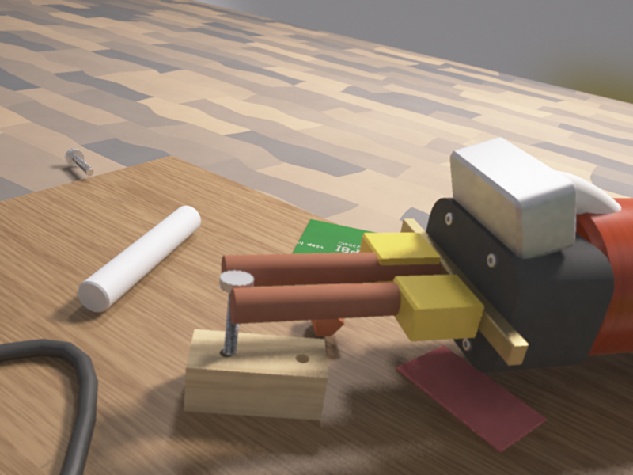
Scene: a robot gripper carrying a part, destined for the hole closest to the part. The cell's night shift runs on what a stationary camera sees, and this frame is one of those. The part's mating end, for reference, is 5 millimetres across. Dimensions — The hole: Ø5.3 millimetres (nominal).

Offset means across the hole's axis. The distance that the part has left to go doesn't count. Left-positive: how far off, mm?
-1 mm
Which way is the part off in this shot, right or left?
It's off to the right.
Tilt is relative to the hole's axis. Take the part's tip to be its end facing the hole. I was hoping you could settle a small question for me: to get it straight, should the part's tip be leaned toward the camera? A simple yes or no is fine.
No
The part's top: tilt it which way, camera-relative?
Toward the camera.
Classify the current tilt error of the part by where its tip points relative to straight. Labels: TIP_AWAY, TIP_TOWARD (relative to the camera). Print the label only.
TIP_TOWARD
